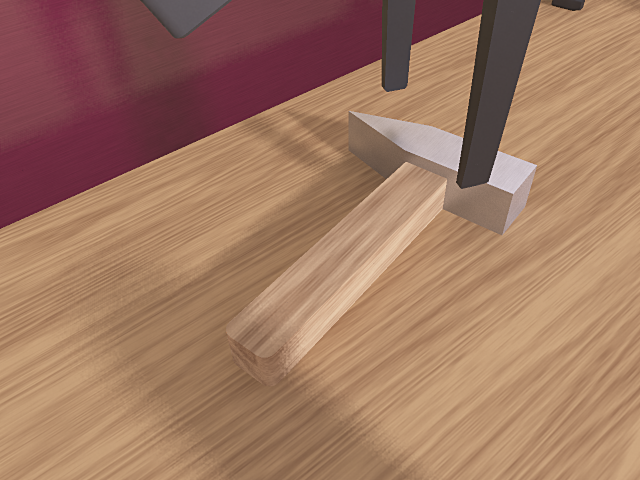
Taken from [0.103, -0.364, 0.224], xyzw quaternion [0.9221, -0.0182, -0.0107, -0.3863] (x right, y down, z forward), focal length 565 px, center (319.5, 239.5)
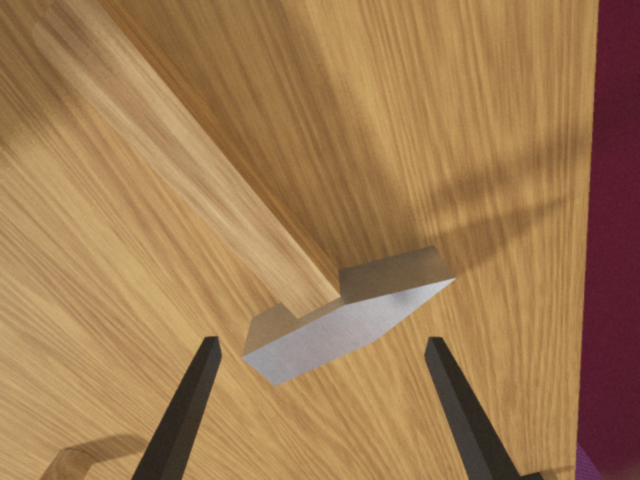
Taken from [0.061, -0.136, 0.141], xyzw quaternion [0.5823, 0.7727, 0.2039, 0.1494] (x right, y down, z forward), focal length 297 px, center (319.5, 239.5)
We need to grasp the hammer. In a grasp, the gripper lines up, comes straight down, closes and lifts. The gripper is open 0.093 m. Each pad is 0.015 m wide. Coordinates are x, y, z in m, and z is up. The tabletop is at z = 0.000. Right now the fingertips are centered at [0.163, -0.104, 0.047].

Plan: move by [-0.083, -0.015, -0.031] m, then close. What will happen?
A finger hits the hammer on the way in.

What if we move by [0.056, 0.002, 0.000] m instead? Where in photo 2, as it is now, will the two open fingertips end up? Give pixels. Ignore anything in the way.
[210, 416] and [383, 416]

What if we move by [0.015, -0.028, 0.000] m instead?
[154, 355] and [356, 355]

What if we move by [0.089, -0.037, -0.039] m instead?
[166, 377] and [301, 377]

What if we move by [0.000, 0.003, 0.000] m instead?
[226, 346] and [431, 346]
